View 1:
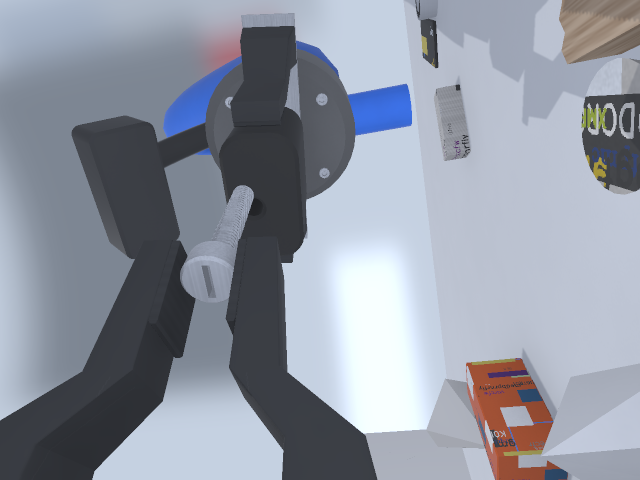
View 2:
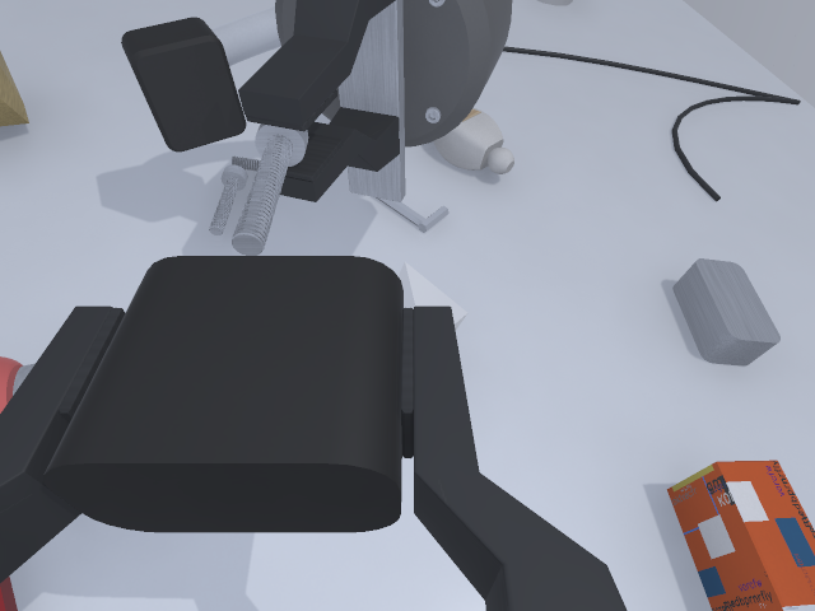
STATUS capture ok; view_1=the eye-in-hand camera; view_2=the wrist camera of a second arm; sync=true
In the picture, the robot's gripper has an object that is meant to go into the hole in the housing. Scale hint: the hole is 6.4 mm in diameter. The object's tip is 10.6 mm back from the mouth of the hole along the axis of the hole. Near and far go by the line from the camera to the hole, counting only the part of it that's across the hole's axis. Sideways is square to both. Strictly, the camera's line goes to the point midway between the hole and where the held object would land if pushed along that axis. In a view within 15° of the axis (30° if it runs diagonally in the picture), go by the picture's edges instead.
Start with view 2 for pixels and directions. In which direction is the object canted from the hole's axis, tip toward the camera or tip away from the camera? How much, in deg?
0.0 deg

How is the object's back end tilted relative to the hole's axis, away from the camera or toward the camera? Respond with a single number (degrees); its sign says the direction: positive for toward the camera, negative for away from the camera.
0.0

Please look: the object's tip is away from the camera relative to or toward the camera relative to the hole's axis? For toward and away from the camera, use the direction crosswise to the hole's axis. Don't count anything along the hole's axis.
Away

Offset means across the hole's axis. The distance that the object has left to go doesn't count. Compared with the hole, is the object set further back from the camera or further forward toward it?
Further back

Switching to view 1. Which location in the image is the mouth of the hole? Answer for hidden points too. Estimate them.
(252, 208)

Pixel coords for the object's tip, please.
(243, 194)

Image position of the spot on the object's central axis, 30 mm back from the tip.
(220, 253)

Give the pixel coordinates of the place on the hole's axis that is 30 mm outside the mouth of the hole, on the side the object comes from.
(235, 262)

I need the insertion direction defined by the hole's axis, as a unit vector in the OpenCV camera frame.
[-0.01, -0.50, 0.87]

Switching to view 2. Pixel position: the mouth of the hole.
(290, 286)

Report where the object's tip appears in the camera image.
(247, 245)

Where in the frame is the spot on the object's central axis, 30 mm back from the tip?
(277, 155)

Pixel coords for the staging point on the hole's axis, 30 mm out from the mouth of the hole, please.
(314, 182)

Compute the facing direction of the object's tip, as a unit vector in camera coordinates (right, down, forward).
[0.00, 0.74, -0.68]

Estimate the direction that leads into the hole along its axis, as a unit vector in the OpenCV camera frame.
[0.00, 0.74, -0.68]

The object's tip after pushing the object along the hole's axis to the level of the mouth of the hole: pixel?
(233, 287)

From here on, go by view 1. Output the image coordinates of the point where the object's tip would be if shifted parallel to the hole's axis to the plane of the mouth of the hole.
(249, 179)
